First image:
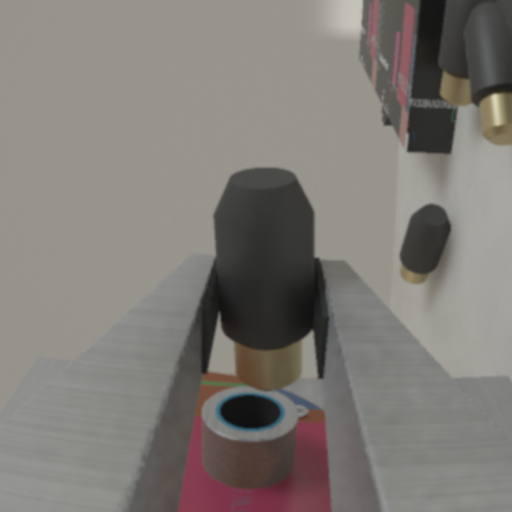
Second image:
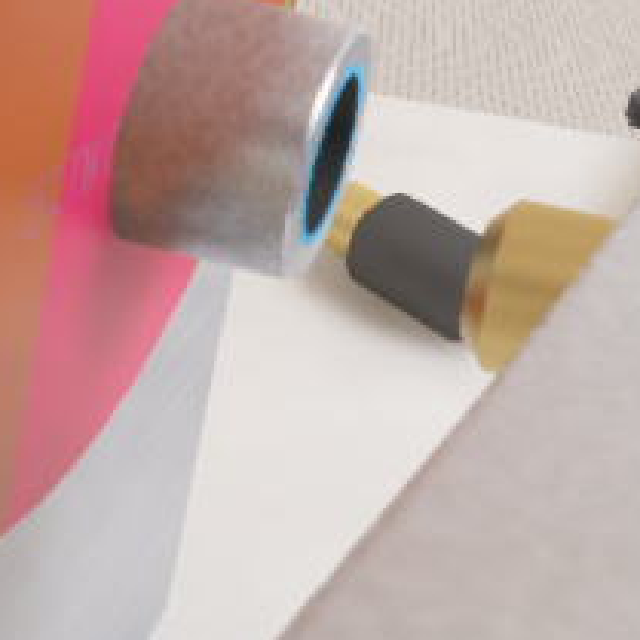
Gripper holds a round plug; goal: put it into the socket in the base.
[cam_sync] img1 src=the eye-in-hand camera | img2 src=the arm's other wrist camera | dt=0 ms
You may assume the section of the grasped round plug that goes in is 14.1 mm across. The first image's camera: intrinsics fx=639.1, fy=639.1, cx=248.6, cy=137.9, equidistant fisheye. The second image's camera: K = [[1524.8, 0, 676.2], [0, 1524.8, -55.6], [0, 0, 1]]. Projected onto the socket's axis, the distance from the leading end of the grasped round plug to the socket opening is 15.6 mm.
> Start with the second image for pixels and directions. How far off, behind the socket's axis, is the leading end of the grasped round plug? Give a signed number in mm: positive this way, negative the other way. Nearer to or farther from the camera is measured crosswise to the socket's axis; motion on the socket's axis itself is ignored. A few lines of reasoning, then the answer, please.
The second image: leading end at [478, 278], socket at [332, 153]
The first image: leading end at [269, 377], socket at [250, 411]
Let g be the gap along the axis, d the offset away from the second image's camera, and s the offset downward in the second image
s ≈ 7.1 mm
In the second image it looks 14.1 mm out along the axis: 0.98 g + 0.18 d = 14.1
In the first image it looks 3.7 mm across the axis (right is positive): 0.41 d + 0.91 s = 3.7
Solving: g = 15.6 mm, d = -6.7 mm
Answer: -6.7
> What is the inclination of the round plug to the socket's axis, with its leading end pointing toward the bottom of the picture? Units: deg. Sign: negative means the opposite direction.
2
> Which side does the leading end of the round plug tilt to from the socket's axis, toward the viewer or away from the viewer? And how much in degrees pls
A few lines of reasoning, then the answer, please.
If it were straight, the round plug would be seen about 86° from end-on
It's seen about 80° from end-on
Its rear end leans 86 - 80 = 6° toward the viewer, so its leading end points away from the viewer
Answer: away, 6°
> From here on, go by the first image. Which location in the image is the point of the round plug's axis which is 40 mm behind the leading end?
[263, 203]
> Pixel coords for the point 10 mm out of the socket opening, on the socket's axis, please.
[251, 376]
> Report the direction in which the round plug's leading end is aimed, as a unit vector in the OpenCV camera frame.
[0.04, 0.96, 0.26]
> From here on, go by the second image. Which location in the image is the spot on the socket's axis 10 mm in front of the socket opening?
[443, 181]
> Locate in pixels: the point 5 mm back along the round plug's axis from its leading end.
[537, 291]
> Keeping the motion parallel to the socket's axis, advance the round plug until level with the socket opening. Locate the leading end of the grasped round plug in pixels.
[294, 232]
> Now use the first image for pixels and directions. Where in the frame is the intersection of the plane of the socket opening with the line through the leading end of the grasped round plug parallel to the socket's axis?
[265, 434]
